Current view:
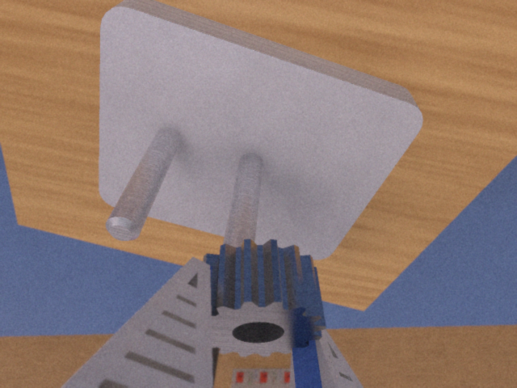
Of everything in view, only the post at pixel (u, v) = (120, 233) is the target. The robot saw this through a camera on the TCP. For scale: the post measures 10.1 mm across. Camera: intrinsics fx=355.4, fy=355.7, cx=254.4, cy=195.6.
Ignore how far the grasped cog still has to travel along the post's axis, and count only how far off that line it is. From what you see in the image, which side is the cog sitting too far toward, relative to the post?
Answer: The right
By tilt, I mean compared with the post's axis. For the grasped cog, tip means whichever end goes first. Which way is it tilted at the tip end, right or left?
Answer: left
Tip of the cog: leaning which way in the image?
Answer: Left
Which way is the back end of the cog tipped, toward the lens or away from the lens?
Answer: Away from the lens
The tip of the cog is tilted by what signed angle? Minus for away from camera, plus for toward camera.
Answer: +4°
